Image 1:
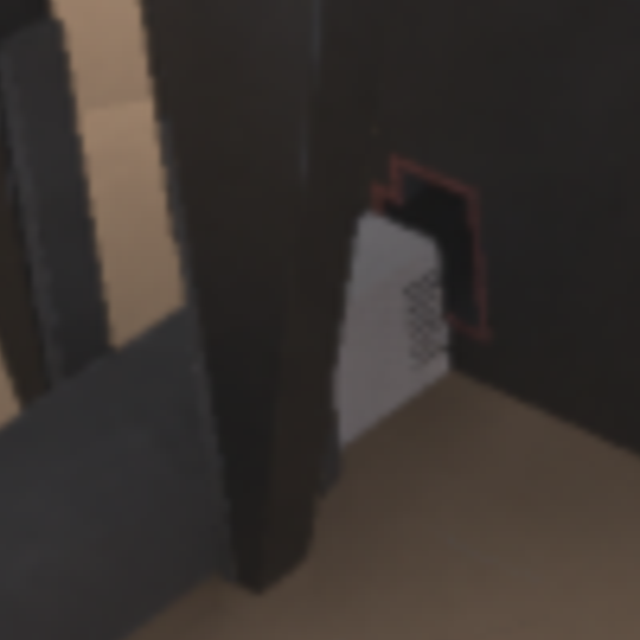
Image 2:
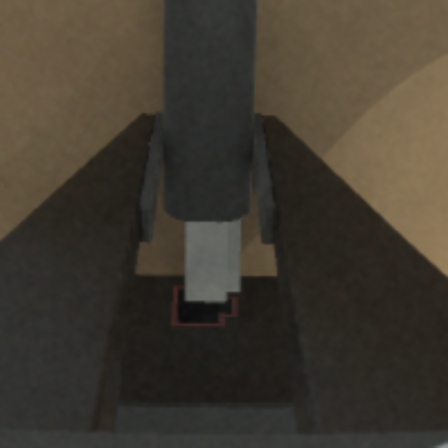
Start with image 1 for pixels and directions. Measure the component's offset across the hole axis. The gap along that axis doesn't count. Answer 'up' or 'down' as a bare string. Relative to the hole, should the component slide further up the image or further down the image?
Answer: up
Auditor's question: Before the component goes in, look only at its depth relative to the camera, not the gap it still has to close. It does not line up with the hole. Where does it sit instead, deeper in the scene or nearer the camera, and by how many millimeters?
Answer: Deeper in the scene, 3.1 mm
